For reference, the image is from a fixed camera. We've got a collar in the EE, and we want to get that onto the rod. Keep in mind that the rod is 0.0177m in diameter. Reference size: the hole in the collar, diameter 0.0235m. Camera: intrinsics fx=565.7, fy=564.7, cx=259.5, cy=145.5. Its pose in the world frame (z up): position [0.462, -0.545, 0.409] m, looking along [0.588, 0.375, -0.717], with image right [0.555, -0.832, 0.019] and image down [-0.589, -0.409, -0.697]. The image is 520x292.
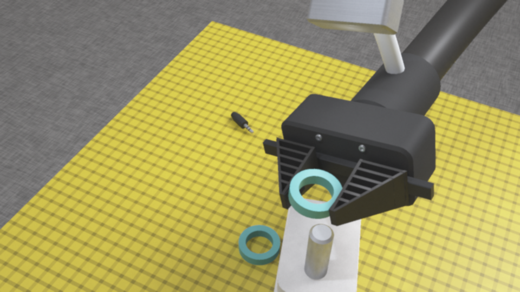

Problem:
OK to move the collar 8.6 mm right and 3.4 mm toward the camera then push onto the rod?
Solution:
Not yet. Tilt the collar's back end 3° left, pivoting on its lower end. Then make that move, and slide it straight on.
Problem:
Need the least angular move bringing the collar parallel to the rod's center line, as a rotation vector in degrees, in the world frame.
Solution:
[-4, 0, 0]
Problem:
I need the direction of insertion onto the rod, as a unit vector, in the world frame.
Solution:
[0.00, 0.00, -1.00]
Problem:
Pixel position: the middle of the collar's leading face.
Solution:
(314, 197)
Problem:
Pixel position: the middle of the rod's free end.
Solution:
(321, 232)
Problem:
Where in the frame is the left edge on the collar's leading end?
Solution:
(288, 192)
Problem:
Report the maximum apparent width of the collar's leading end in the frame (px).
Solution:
53 px
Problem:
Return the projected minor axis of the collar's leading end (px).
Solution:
41 px
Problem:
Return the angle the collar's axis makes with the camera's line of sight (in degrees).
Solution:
38°
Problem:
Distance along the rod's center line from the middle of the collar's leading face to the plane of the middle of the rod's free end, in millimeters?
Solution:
32.7 mm
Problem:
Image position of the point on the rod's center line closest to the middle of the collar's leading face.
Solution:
(326, 203)
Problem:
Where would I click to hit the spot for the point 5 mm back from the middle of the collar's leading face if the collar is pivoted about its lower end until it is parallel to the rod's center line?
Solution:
(315, 192)
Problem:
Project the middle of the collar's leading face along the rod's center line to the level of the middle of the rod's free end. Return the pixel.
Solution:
(310, 226)
